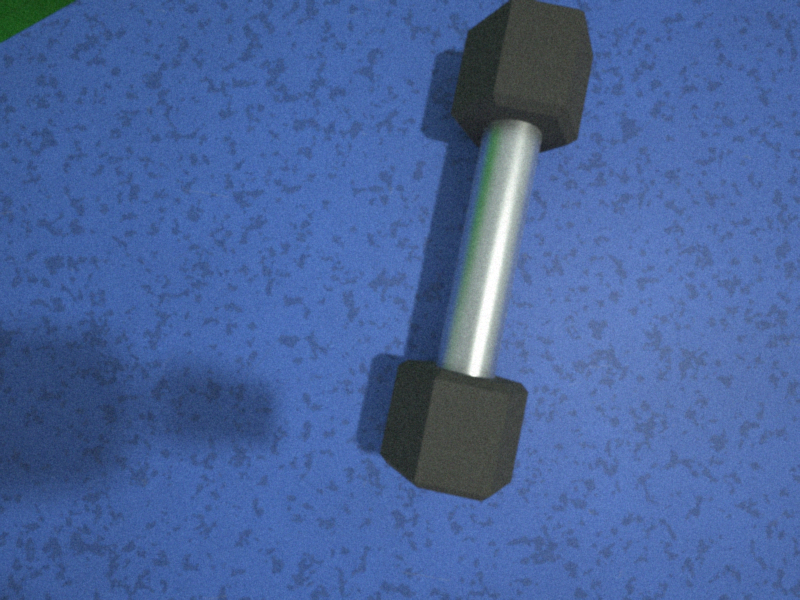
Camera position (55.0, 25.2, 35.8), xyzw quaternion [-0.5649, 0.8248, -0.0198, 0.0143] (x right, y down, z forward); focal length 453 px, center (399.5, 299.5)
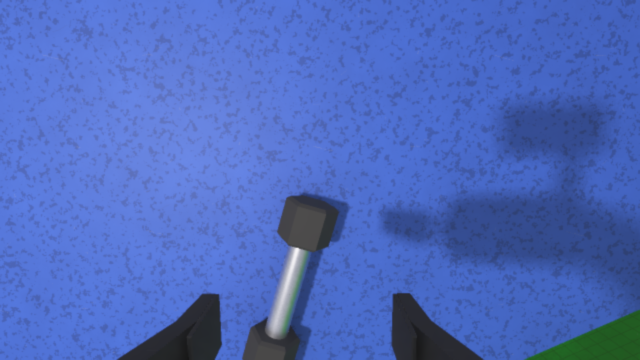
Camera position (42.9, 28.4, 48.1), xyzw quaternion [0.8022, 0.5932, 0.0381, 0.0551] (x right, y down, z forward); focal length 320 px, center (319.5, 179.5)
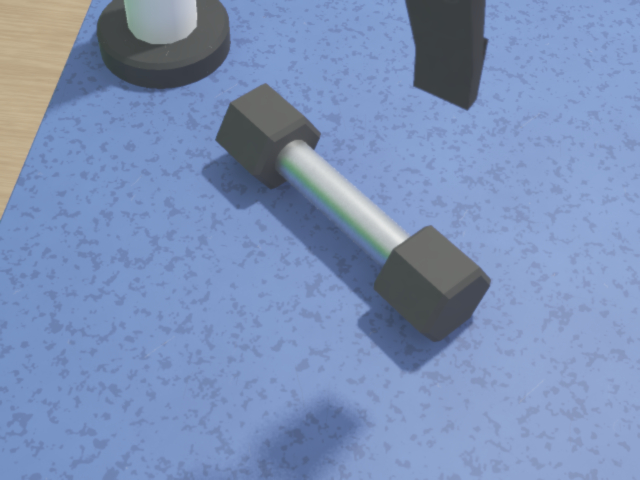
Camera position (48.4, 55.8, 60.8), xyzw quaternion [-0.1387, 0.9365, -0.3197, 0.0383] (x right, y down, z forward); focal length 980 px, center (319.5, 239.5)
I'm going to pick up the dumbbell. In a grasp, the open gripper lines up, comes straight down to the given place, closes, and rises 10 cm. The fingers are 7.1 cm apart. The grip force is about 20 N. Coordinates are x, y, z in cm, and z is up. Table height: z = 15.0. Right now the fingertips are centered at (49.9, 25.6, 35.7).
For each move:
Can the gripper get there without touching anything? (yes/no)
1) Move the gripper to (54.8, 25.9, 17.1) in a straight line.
no
